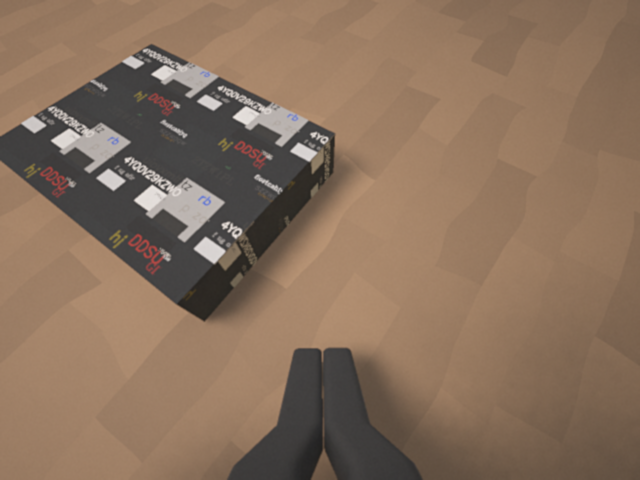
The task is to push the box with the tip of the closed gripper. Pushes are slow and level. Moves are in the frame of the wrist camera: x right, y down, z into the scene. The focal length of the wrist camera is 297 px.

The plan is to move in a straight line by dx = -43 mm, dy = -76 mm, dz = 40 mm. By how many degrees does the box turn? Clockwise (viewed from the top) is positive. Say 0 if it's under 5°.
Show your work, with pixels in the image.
The push goes from [322, 363] to [227, 156].
In the image, it goes mostly up.
The center of mass is at [173, 160].
The push's line passes right of the center of mass.
Pushing up, right of the center of mass, turns it counterclockwise.
Answer: -16

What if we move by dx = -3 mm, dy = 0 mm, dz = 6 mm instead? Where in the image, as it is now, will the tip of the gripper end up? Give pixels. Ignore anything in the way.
[313, 355]
